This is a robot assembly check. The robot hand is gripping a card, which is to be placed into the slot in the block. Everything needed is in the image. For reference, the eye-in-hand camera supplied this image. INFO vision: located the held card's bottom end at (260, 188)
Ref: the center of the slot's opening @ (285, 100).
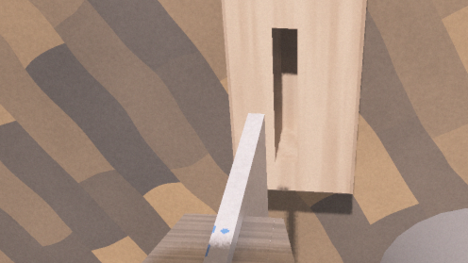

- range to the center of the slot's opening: 10.5 cm
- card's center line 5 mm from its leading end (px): (255, 210)
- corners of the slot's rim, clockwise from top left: (271, 27), (297, 28), (297, 163), (275, 162)
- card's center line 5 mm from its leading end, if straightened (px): (255, 210)
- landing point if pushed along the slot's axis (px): (279, 100)
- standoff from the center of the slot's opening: 25.9 mm
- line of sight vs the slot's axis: 28.7°

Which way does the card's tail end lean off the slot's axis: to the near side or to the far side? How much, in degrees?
0.0°
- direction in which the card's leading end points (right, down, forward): [0.06, -0.61, 0.79]

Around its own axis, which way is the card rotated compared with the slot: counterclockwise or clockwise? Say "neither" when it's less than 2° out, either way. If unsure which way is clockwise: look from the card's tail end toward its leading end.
neither
